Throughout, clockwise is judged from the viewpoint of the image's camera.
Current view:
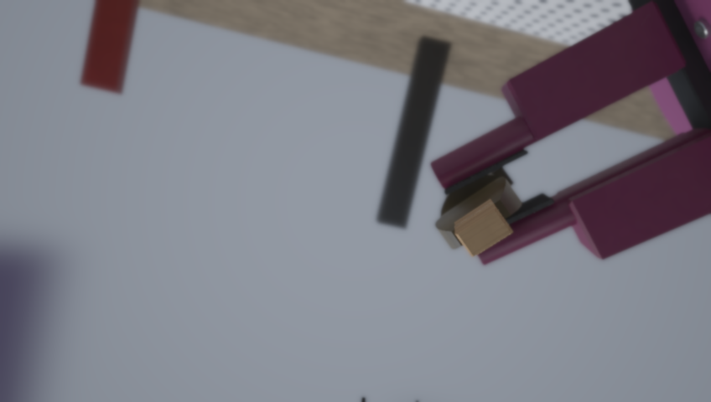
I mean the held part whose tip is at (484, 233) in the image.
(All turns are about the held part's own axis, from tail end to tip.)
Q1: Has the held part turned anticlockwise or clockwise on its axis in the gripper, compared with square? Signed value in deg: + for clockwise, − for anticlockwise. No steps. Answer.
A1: -7
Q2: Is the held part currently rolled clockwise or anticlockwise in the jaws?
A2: Anticlockwise
